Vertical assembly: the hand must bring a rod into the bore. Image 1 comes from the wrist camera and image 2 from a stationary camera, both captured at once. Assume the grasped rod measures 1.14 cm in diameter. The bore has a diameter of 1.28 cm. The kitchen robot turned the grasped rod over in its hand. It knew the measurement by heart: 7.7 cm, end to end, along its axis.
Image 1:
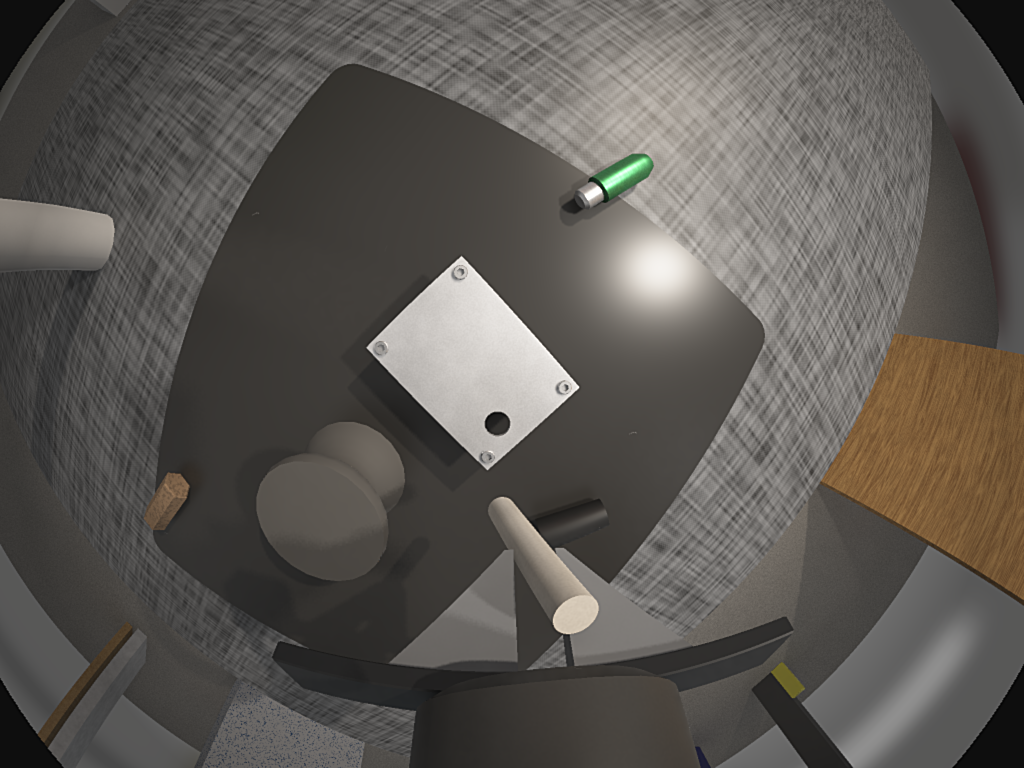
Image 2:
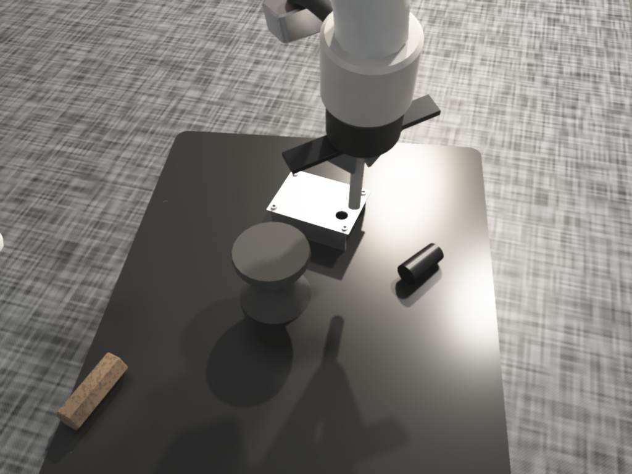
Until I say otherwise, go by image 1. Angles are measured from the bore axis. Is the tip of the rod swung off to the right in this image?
No.

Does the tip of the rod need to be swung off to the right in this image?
Yes.

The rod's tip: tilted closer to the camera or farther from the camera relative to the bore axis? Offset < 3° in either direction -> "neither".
Farther

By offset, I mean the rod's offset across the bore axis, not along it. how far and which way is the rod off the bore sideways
6.2 mm left

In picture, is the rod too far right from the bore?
No

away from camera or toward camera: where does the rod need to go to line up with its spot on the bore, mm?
toward camera, 25.8 mm

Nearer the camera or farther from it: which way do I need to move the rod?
Nearer the camera.
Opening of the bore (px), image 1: [497, 424]
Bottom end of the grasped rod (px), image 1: [501, 509]
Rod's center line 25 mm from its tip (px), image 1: [517, 533]
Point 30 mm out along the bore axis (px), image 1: [503, 444]
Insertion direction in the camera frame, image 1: [-0.10, -0.18, 0.98]
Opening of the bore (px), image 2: [341, 215]
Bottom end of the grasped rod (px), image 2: [354, 206]
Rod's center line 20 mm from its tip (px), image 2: [355, 187]
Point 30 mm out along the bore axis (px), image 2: [342, 192]
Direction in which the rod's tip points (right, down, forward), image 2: [-0.04, 0.80, 0.60]
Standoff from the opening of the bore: 37.1 mm
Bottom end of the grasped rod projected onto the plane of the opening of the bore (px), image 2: [353, 234]
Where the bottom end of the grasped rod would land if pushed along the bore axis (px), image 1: [495, 473]
